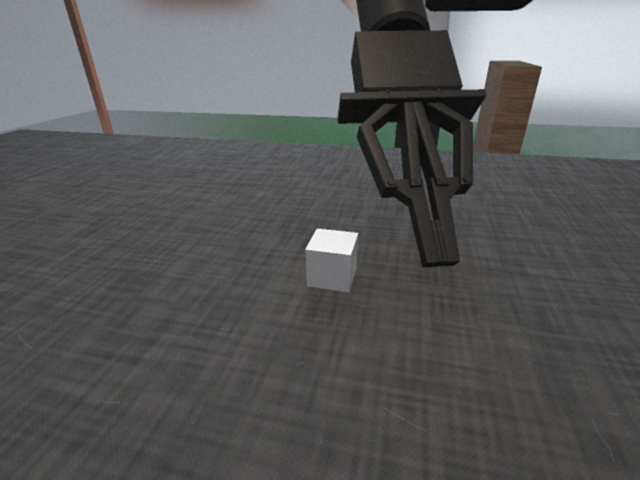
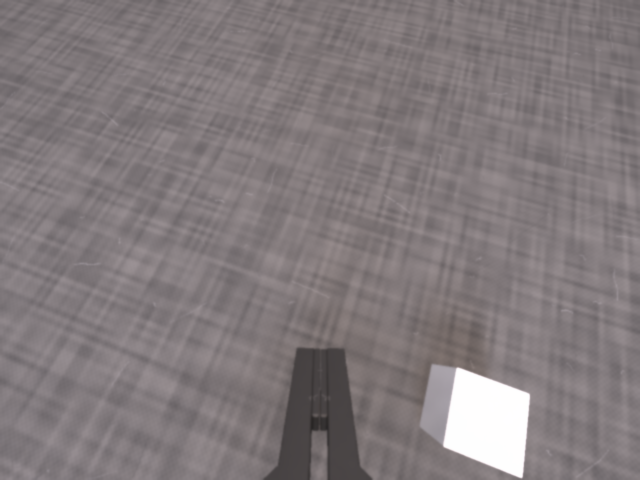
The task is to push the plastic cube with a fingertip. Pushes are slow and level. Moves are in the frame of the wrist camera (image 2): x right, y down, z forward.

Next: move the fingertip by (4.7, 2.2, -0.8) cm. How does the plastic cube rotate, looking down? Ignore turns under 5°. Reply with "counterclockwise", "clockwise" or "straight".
counterclockwise
